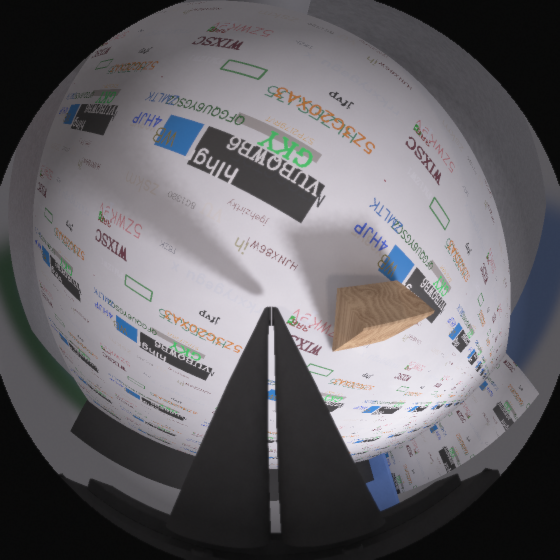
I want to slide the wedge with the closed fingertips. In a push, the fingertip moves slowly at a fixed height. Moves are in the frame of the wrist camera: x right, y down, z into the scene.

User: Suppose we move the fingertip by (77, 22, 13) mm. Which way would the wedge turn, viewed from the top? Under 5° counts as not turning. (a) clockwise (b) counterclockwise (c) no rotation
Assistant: b
